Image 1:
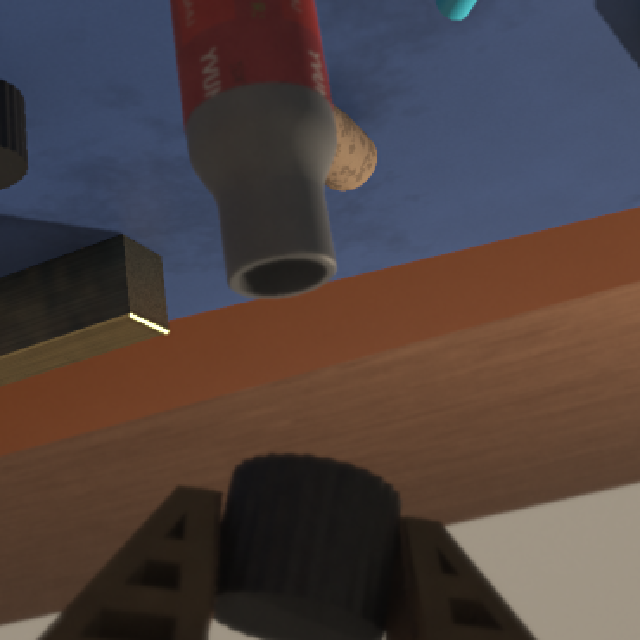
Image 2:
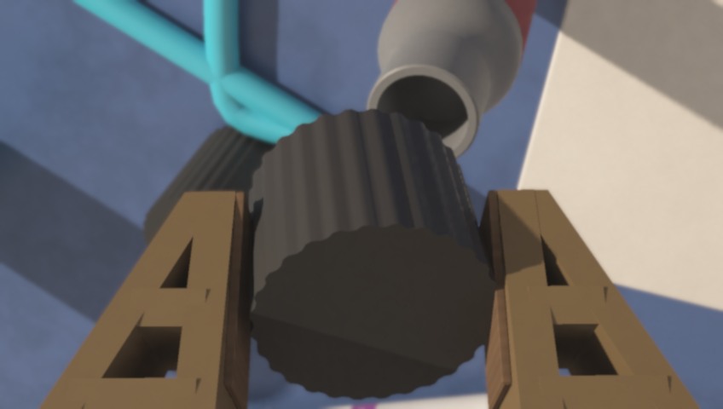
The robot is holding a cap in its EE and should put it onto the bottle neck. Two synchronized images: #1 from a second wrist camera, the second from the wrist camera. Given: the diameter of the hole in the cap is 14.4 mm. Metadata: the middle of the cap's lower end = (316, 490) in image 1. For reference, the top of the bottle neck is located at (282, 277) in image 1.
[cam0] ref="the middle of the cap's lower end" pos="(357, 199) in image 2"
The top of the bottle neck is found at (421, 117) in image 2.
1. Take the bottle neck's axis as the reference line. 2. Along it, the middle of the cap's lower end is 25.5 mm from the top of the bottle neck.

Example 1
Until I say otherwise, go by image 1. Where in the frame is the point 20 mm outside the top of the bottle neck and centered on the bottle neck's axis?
(305, 435)

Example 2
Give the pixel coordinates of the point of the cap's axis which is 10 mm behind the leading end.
(301, 573)

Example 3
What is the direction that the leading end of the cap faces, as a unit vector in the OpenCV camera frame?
[0.15, -0.82, 0.55]

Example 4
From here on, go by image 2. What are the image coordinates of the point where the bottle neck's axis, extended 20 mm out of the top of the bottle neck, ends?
(383, 208)

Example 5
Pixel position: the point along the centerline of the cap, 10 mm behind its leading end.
(368, 272)

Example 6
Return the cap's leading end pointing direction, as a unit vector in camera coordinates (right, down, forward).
[-0.10, -0.63, 0.77]

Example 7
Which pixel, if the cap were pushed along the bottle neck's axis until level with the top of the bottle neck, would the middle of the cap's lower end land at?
(411, 83)

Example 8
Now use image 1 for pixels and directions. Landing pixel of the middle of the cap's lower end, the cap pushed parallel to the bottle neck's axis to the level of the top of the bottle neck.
(286, 291)

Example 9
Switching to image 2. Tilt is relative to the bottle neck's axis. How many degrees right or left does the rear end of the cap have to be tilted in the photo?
21° left.

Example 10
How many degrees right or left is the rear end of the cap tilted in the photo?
21° right.

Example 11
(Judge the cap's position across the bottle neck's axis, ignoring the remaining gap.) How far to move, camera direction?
3.6 mm away from the camera.

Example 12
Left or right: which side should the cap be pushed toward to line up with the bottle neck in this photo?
right

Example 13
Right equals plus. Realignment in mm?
2.7 mm
